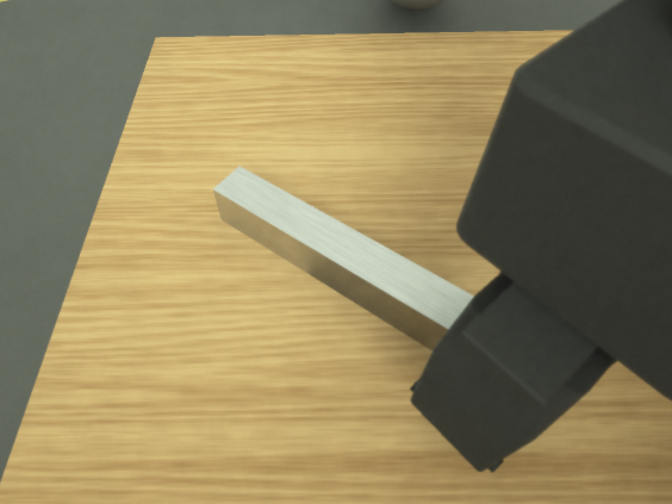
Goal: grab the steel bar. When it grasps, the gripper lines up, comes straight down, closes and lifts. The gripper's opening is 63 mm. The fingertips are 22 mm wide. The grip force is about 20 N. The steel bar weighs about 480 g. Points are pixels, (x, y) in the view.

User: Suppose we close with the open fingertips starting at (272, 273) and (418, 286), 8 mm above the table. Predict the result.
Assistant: A finger hits the steel bar on the way in.
